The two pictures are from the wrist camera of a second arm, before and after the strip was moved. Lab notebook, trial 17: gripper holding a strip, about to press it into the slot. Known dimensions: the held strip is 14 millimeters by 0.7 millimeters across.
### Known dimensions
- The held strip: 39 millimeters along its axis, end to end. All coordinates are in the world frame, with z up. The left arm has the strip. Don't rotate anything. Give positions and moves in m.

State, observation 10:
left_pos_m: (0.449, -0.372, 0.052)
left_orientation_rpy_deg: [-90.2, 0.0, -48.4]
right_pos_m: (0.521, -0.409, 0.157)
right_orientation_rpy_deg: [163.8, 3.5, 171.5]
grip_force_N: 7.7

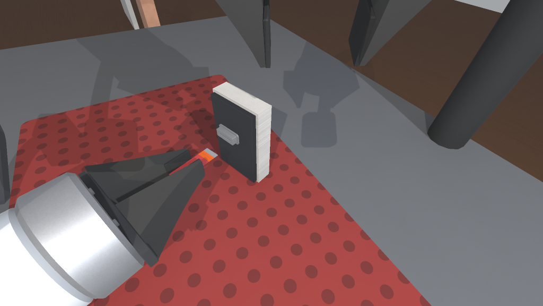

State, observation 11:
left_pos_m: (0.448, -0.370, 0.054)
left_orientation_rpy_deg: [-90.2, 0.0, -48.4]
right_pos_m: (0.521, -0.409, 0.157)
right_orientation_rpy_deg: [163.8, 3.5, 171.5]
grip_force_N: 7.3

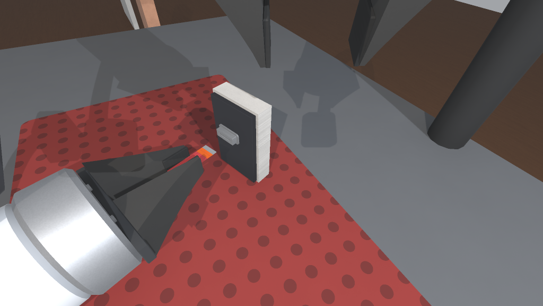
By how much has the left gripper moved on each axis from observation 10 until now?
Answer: (-0.001, 0.002, 0.002)

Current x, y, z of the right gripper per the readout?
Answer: (0.521, -0.409, 0.157)

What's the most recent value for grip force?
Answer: 7.3 N

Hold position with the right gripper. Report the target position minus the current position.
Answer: (0.000, 0.000, 0.000)
